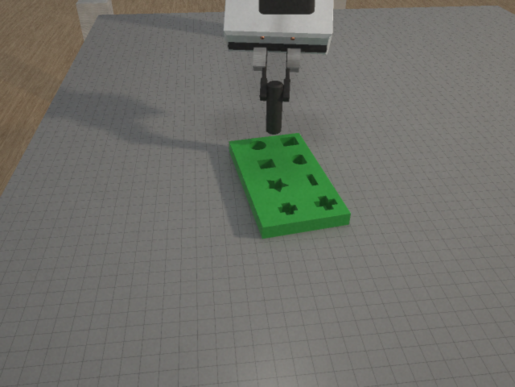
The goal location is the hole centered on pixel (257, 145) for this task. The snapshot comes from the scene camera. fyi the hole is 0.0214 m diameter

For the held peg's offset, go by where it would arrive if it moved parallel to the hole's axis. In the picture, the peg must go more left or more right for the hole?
More left

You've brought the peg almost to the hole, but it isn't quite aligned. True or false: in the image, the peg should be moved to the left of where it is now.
True
